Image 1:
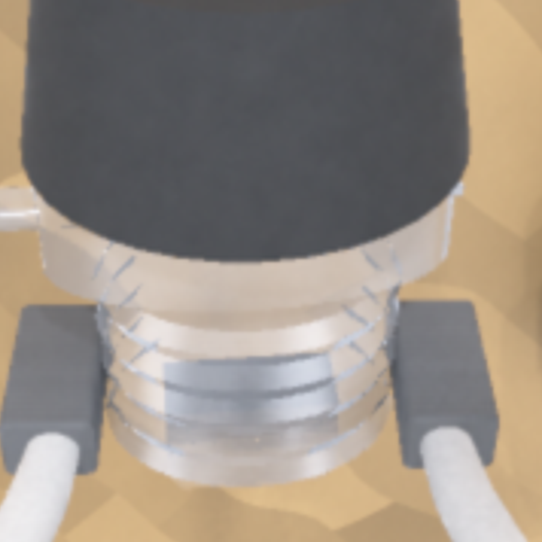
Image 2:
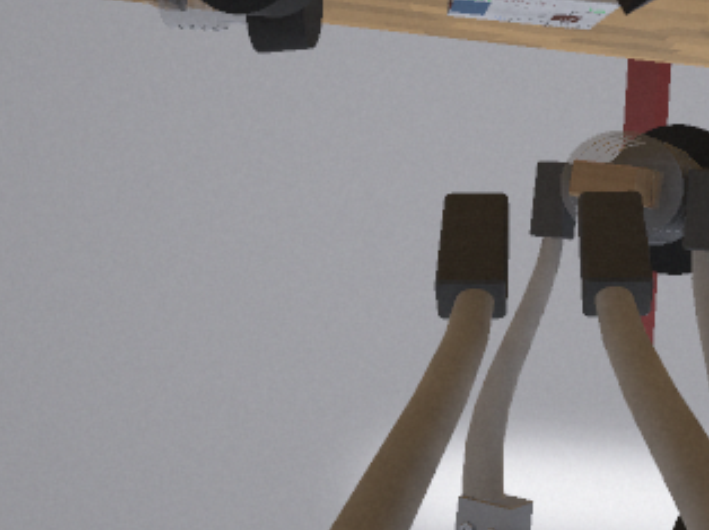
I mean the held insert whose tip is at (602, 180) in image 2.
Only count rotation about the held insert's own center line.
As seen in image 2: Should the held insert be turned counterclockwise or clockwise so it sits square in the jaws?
Counterclockwise
